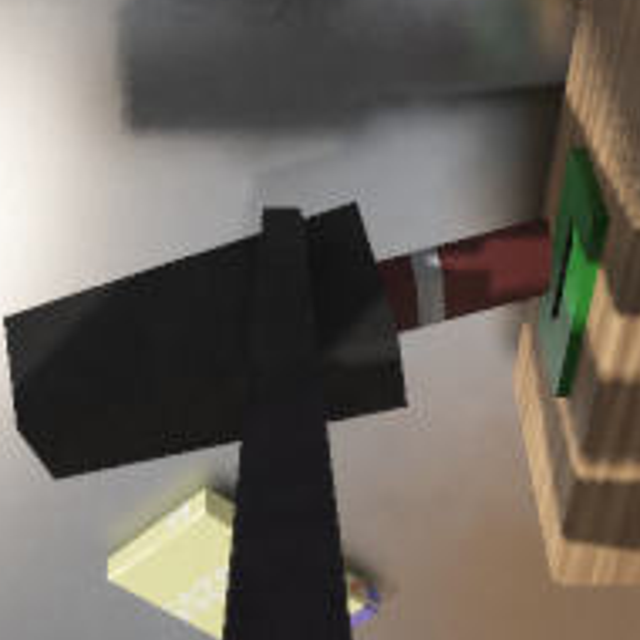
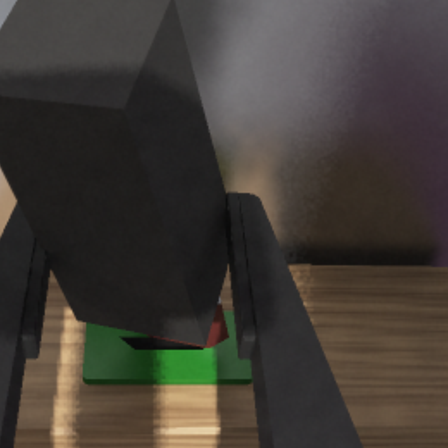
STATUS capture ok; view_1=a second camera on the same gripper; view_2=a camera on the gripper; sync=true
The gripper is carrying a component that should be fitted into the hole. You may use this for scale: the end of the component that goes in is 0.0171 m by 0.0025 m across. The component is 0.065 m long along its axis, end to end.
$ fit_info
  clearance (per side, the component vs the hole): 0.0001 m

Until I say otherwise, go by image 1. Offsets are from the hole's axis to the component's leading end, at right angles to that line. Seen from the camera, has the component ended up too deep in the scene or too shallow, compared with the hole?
Too shallow
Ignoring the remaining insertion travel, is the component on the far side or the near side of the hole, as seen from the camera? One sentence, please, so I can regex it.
It is on the near side.
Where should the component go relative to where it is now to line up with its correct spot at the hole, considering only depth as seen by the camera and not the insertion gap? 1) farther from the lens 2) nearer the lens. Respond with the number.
1
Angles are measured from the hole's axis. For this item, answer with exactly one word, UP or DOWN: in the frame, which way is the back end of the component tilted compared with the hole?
DOWN
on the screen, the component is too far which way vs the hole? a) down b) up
b
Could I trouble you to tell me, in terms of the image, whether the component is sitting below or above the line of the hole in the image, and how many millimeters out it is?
Above, 1.6 mm
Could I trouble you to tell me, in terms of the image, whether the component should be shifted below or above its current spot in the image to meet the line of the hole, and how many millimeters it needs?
Below, 1.6 mm
